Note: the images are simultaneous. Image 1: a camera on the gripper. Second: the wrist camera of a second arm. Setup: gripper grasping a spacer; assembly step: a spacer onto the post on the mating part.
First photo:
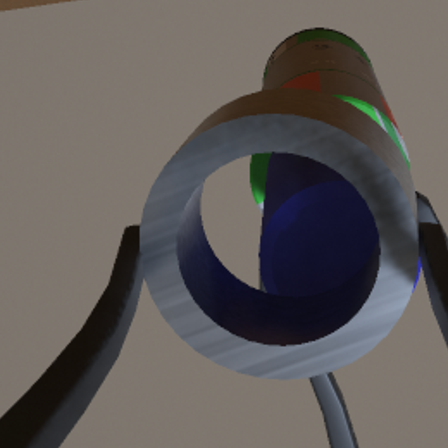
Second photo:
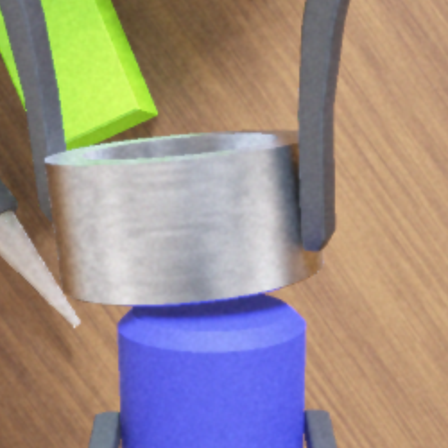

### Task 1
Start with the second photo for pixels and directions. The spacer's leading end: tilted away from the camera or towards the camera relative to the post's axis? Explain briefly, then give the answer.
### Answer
If it were straight, the spacer would be seen about 76° from end-on
It's seen about 78° from end-on
Its tail end leans 78 - 76 = 2° away from the camera, so its leading end points towards the camera
Answer: towards

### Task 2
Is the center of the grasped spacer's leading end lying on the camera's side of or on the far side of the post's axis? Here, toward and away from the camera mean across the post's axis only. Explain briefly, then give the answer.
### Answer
The second photo: leading end at [193, 274], post at [211, 309]
The first photo: leading end at [291, 211], post at [340, 263]
Let g be the gap along the axis, d the offset away from the second photo's camera, and s the offset to the right in the second photo
s ≈ -2.5 mm
In the second photo it looks 4.9 mm out along the axis: 0.96 g + 0.27 d = 4.9
In the first photo it looks -8.6 mm out along the axis: 0.34 g - 0.88 d - 0.33 s = -8.6
Solving: g = 1.9 mm, d = 11.4 mm
Answer: far side

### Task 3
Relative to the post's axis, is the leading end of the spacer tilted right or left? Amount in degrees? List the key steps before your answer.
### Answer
Leading end at [193, 274]
10 mm back along its center line: [186, 204]
If it were straight, that would be at [192, 204]
The difference has a component of 6.3 px left
At about 7.18 px/mm, that's 6.3 / 7.18 = 0.9 mm
Its tail end leans asin(0.9 / 10) = 5° that way, so its leading end points right
Answer: 5° right

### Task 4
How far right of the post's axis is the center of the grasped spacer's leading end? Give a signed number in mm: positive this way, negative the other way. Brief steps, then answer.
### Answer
Leading end at [193, 274], post at [211, 309]
Gap along the axis ≈ 1.9 mm
Pushed straight on, it lands at [193, 287]
Its miss has a component of 18.2 px left
Scale that way ≈ 7.25 px/mm
Offset = 18.2 / 7.25 = 2.5 mm
Answer: -2.5
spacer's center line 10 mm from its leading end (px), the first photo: [284, 232]
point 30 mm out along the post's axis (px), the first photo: [350, 343]
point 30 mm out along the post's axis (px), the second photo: [210, 76]
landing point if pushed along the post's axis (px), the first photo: [291, 207]

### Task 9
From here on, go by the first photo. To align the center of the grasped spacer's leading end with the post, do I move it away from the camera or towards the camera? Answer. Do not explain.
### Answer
away

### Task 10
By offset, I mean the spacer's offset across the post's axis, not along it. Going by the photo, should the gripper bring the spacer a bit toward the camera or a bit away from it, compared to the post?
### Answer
A bit away from the camera, 9.4 mm.
